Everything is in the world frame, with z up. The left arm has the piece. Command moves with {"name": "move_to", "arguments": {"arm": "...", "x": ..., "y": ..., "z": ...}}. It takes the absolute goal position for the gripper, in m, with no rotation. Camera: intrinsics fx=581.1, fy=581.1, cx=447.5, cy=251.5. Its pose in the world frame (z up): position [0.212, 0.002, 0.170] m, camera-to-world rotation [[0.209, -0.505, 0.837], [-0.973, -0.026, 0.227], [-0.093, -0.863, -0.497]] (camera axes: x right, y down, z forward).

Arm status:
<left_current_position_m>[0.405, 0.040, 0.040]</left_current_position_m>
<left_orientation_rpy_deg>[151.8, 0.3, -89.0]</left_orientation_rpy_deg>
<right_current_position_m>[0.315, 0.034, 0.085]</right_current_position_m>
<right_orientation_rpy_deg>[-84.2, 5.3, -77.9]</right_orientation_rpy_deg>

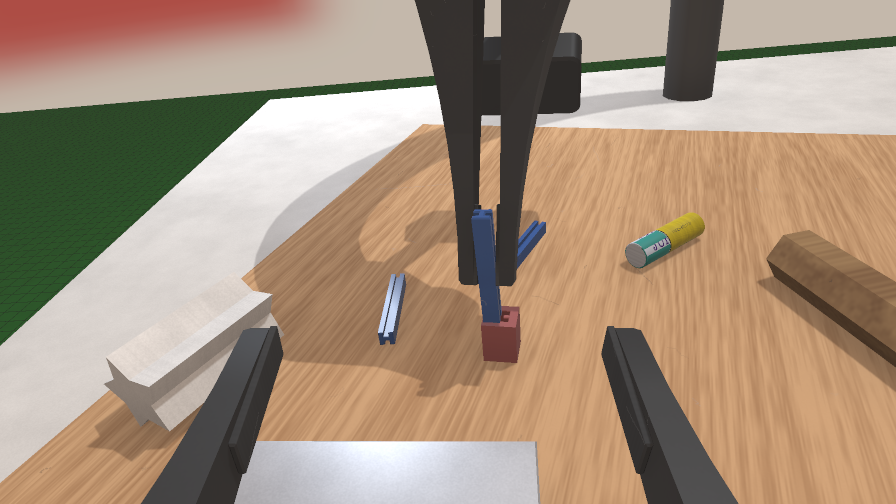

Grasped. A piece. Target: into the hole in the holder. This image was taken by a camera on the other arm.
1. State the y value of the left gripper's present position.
0.040 m
